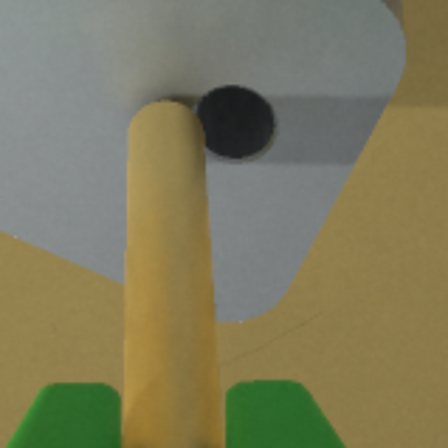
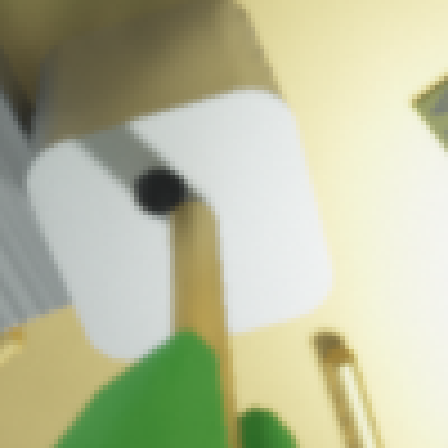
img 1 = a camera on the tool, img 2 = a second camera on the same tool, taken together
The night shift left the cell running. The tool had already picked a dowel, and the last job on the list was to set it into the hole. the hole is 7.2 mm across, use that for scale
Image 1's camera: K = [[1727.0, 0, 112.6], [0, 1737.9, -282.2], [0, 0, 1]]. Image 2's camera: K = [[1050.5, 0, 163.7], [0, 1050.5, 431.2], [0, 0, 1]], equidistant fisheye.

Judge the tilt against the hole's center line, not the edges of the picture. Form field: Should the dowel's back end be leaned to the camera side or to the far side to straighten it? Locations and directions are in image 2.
The back end should be leaned 5° to the far side.

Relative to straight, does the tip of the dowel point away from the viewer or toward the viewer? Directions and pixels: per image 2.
away

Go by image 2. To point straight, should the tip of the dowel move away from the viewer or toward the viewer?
toward

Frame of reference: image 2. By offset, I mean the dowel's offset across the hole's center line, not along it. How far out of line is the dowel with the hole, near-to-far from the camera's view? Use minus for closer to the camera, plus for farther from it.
+5 mm

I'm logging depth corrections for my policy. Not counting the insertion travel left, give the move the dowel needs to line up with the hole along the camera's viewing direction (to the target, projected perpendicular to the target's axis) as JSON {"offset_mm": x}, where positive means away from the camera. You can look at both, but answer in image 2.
{"offset_mm": -5}

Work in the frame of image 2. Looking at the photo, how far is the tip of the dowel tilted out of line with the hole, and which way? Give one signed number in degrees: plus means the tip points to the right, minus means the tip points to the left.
3°

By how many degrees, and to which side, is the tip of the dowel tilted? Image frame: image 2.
3° to the right

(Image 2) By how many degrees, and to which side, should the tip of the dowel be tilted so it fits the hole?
3° to the left

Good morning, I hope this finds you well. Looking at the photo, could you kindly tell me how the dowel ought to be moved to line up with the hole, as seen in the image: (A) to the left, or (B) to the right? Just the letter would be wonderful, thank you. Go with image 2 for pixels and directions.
A

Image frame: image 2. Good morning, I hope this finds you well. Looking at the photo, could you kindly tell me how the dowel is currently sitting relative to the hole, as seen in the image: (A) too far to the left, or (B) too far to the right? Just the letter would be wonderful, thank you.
B
